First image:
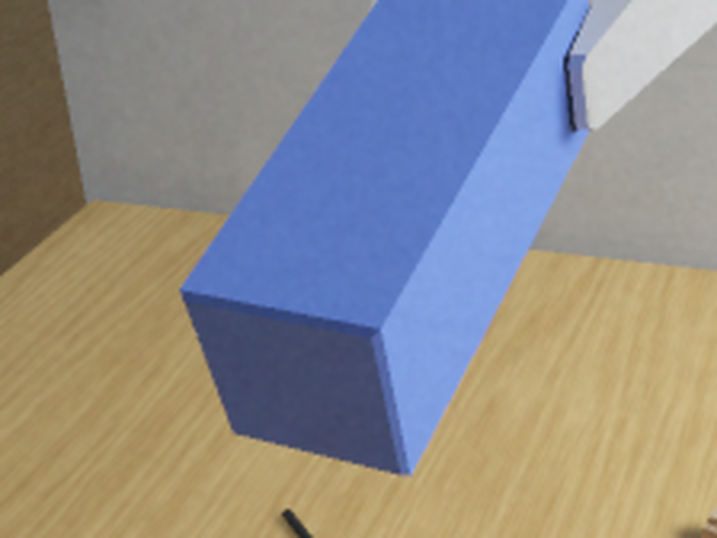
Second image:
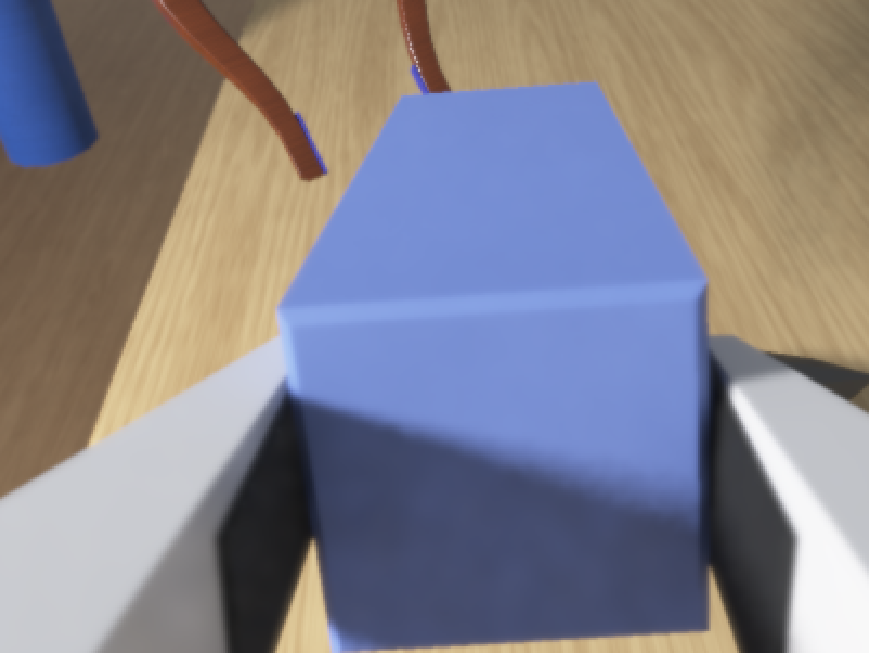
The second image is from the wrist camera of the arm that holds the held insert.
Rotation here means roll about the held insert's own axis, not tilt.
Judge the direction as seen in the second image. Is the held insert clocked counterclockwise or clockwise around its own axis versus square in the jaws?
counterclockwise
